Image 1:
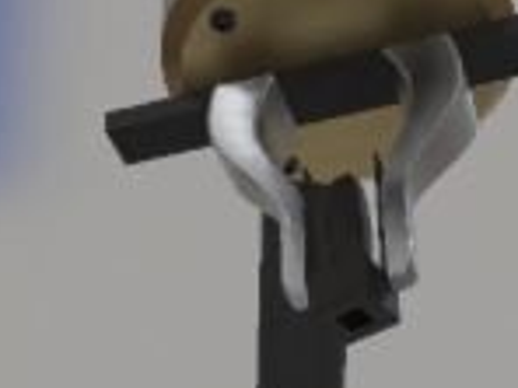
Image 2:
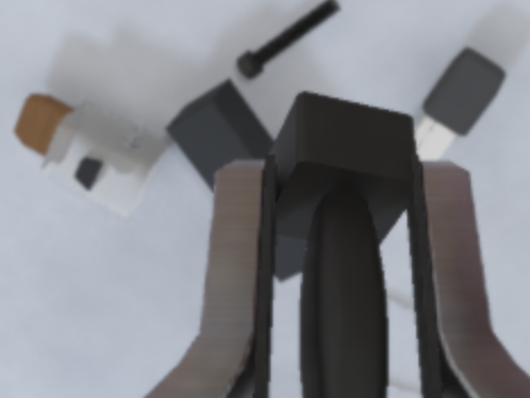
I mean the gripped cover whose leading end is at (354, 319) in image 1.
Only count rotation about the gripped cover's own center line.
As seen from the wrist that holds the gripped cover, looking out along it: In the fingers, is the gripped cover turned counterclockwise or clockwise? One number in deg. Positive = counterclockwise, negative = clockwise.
-18.9
